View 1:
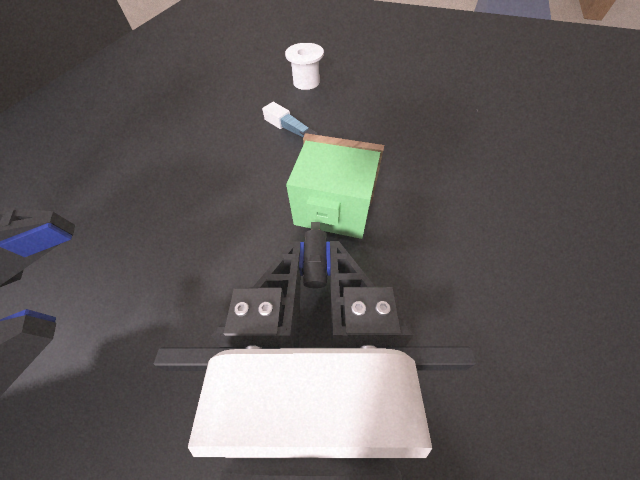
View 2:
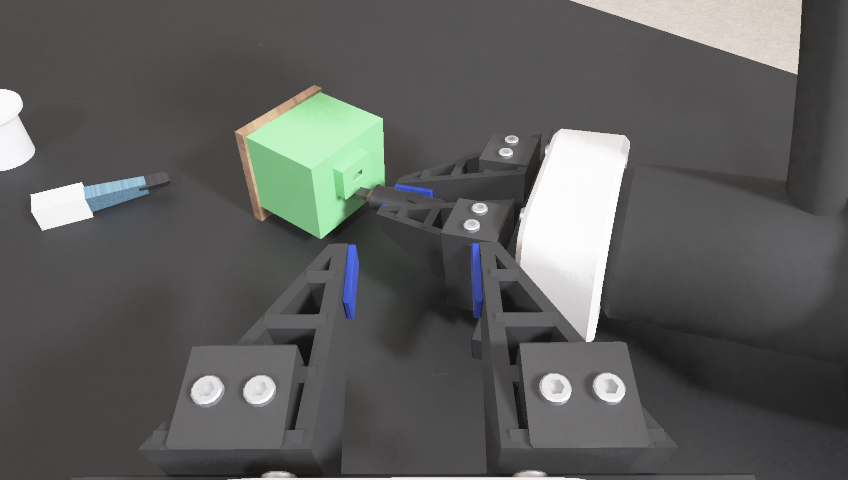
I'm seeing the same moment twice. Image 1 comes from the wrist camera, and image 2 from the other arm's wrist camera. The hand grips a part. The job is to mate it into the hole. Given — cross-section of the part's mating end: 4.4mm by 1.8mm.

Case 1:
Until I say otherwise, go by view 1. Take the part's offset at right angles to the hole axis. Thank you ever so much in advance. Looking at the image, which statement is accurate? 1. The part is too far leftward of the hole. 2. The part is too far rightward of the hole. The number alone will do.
1
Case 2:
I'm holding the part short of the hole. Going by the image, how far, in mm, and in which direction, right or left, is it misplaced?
2 mm, left
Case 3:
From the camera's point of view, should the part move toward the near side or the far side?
Toward the near side.
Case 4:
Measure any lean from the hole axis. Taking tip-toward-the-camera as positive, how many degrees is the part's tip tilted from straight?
-4 degrees
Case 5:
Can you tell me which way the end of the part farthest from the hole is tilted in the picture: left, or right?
Right
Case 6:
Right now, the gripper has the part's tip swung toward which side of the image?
Left
